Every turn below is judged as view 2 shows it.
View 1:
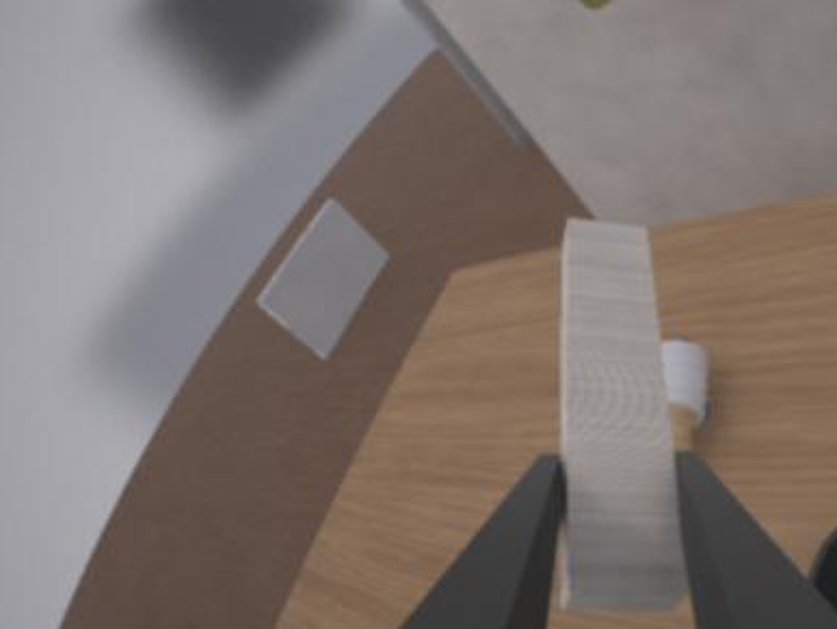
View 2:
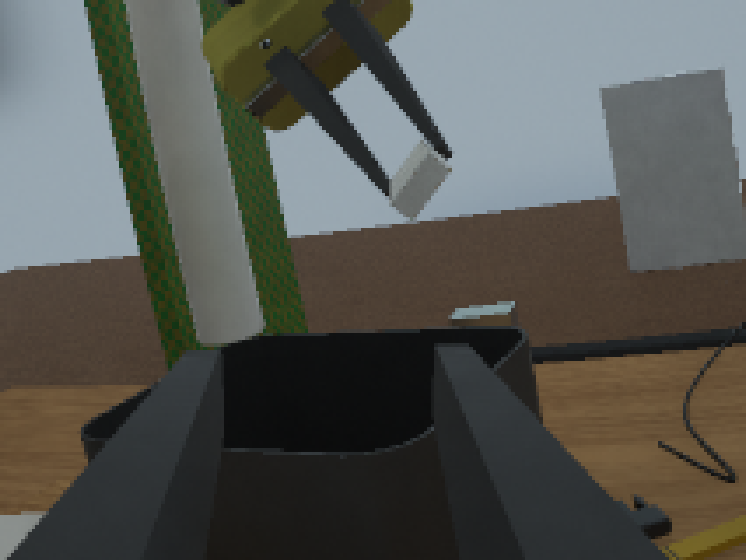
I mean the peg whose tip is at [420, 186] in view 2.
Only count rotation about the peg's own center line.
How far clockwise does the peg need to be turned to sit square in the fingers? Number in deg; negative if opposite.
12
